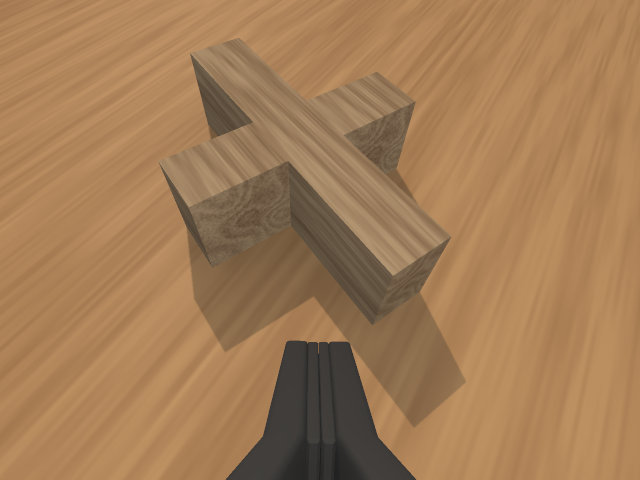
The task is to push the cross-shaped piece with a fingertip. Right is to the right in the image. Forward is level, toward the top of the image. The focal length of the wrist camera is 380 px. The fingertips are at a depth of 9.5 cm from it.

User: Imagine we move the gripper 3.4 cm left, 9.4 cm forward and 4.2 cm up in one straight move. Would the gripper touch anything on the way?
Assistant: Yes.

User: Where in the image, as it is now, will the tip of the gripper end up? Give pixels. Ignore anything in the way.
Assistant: (208, 15)

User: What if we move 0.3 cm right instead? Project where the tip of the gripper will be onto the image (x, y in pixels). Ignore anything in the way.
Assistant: (330, 382)

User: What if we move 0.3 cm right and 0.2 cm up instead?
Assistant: (330, 381)
